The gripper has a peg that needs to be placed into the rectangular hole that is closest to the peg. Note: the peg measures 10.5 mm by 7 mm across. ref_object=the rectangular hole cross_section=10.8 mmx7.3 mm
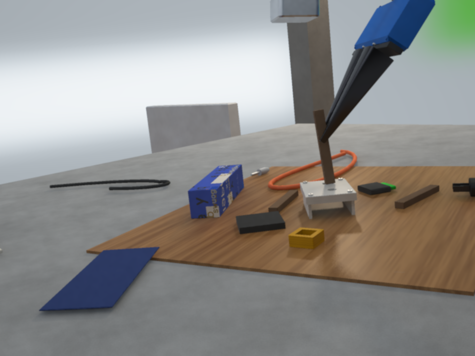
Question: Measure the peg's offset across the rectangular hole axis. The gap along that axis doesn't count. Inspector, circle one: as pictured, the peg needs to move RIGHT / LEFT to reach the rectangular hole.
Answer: Left
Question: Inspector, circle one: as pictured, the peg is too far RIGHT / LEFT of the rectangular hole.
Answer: Right
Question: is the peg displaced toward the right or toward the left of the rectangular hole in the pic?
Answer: toward the right
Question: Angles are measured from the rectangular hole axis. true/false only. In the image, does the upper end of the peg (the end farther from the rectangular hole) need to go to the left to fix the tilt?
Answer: false
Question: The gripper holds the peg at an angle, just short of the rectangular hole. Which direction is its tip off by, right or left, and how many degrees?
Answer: Right, 5 degrees
